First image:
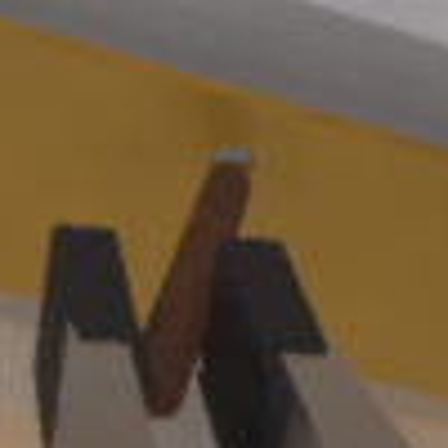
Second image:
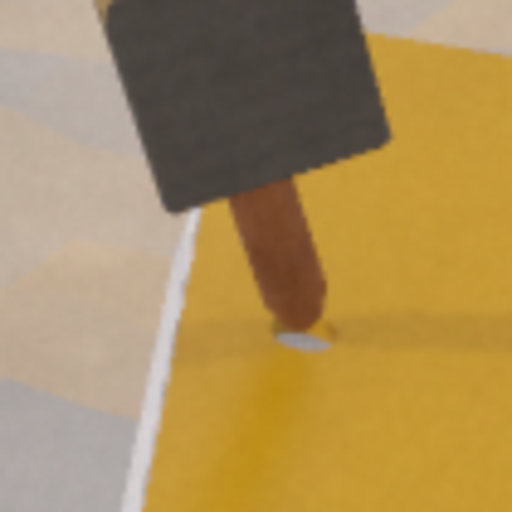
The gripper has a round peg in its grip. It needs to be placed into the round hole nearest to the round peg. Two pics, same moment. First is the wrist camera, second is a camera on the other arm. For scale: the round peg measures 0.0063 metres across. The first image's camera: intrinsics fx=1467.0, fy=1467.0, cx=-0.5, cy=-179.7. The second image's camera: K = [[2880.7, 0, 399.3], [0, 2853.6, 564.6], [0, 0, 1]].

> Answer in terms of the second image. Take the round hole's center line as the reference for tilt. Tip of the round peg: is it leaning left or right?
Right.
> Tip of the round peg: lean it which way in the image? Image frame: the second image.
Left
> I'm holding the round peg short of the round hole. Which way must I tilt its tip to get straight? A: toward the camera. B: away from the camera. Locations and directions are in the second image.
A
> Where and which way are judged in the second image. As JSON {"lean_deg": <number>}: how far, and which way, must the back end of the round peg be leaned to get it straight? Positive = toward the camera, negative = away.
{"lean_deg": -28}
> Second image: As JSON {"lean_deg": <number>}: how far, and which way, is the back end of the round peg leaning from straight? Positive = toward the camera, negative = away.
{"lean_deg": 28}
